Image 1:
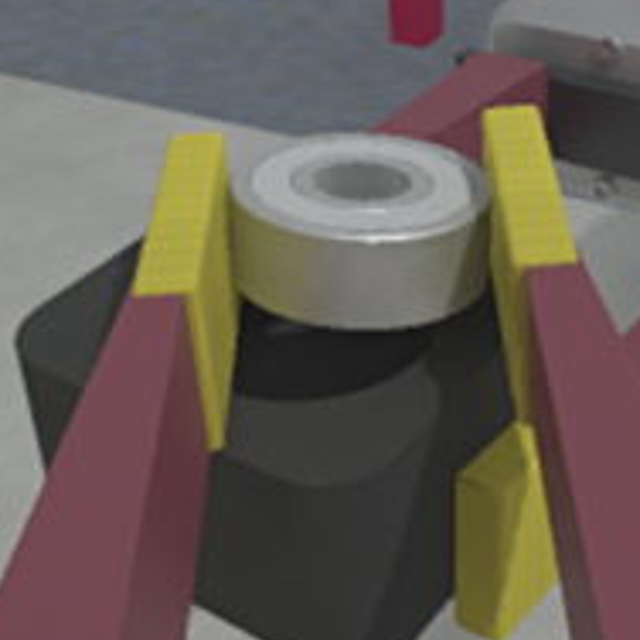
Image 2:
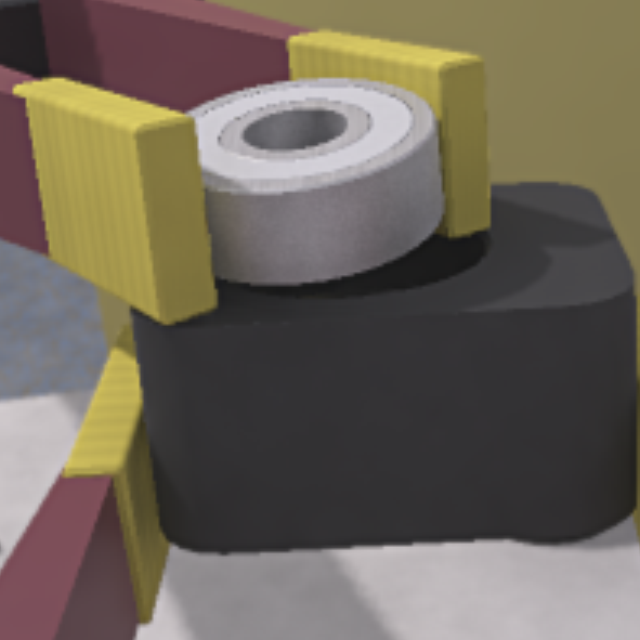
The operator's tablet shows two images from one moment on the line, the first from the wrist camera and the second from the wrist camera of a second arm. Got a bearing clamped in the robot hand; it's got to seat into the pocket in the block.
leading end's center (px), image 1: (358, 264)
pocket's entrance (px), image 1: (310, 313)
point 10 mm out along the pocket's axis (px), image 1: (301, 238)
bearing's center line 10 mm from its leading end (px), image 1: (361, 182)
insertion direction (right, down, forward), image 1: [0.09, 0.90, 0.43]
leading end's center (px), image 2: (307, 216)
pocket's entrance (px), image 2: (351, 248)
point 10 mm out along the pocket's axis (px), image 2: (344, 162)
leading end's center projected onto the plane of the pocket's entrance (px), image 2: (311, 263)
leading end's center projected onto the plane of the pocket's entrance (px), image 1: (362, 304)
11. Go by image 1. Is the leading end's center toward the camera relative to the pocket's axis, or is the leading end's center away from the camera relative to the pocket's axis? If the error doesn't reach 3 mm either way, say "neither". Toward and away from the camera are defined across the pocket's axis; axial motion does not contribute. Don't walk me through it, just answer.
neither
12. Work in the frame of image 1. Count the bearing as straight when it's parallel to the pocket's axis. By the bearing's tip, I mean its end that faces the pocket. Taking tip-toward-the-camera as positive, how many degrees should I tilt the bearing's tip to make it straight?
-6 degrees
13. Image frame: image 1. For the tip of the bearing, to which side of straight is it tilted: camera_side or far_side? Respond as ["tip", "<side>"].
["tip", "camera_side"]
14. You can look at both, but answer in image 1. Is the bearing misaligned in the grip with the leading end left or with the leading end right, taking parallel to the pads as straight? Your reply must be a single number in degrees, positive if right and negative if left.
-7
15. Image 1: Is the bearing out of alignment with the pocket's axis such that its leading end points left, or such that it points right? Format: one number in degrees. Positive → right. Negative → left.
-7
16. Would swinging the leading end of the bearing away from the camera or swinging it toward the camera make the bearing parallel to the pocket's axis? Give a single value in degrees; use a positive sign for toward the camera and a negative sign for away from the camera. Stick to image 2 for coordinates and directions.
9
